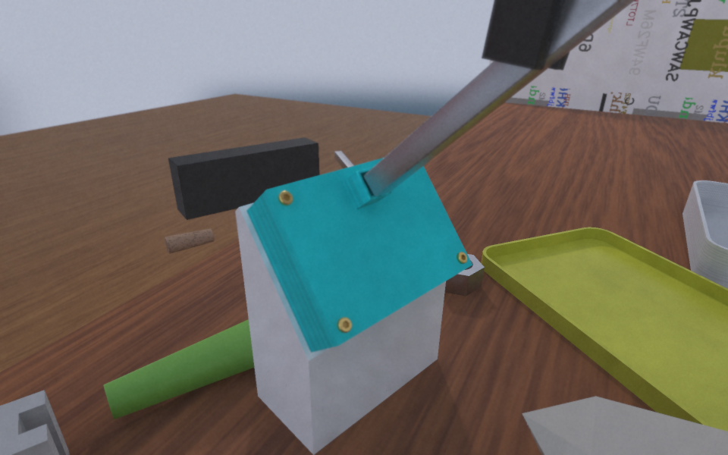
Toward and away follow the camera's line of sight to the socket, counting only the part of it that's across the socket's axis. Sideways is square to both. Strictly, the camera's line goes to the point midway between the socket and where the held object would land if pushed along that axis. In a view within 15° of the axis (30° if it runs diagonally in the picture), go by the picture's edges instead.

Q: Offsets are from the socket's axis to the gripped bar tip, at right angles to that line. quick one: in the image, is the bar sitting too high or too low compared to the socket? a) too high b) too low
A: b
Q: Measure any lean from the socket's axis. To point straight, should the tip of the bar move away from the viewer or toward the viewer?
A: away
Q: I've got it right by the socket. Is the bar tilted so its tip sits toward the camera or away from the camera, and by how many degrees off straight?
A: Tip toward the camera, 7.6°
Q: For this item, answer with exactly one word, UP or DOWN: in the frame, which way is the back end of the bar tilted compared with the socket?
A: UP
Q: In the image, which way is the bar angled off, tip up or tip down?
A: Tip down
